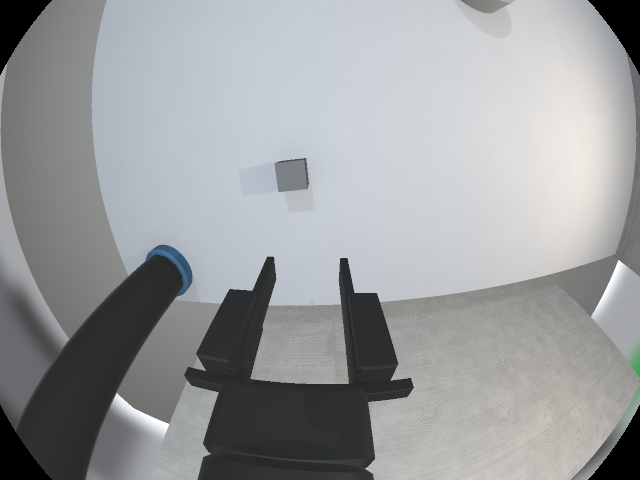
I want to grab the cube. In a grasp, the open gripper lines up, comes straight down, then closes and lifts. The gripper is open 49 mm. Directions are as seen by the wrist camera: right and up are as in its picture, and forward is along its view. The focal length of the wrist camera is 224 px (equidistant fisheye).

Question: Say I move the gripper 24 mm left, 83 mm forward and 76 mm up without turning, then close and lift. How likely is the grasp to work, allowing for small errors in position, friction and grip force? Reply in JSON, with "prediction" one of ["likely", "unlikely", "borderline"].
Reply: {"prediction": "borderline"}

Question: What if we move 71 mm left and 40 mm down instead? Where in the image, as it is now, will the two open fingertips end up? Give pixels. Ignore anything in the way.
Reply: [199, 311] and [250, 317]

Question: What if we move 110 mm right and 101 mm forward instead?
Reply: [380, 257] and [416, 257]

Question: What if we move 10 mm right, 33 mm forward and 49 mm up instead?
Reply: [293, 209] and [347, 210]

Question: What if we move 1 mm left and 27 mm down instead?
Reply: [275, 301] and [338, 303]

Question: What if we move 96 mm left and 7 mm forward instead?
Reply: [177, 263] and [223, 266]

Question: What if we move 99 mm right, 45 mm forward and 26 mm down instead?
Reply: [385, 288] and [428, 286]

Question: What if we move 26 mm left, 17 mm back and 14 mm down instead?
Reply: [237, 290] and [304, 293]

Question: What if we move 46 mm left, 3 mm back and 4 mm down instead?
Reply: [219, 271] and [278, 274]
